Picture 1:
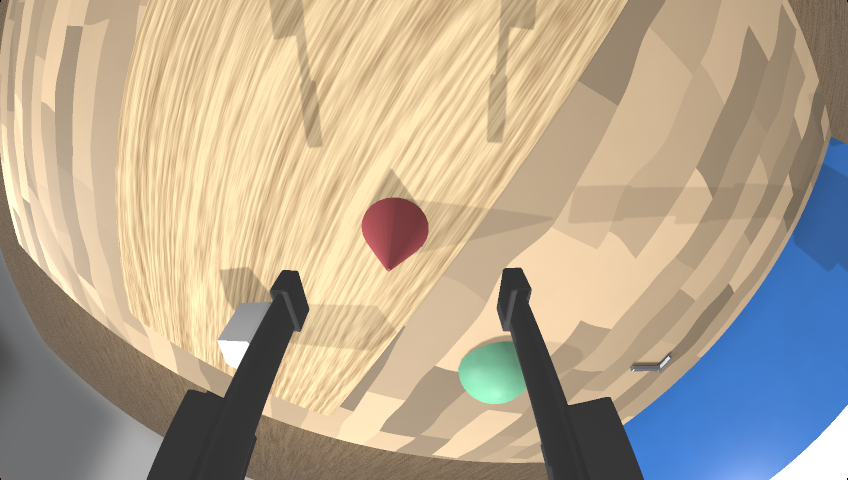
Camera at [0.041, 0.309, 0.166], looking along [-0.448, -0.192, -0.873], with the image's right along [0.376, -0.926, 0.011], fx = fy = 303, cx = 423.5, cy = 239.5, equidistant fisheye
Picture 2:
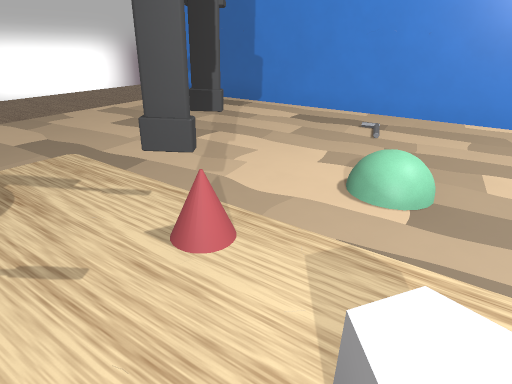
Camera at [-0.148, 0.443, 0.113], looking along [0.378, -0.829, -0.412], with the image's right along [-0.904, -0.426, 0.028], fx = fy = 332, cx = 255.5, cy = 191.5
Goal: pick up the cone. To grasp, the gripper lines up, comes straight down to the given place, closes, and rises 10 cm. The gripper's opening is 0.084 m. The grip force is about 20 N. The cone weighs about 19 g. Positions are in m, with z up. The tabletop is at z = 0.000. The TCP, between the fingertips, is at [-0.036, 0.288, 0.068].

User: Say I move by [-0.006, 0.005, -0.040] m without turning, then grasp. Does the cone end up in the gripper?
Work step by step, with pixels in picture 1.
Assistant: Open fingertips: [315, 251] and [468, 249]
Their height above the table: 0.028 m
Way in: clear.
The fingers overlap it by 0.016 m from their tips.
Width at the pads: 0.015 m
Once gripped, the pads press on it about 25° from head-on.
Weight: about 19 g
Center of mass: [393, 238], 0.000 m horizontally from the middle of where it's gripped
The pads can hold that.
Answer: Yes.
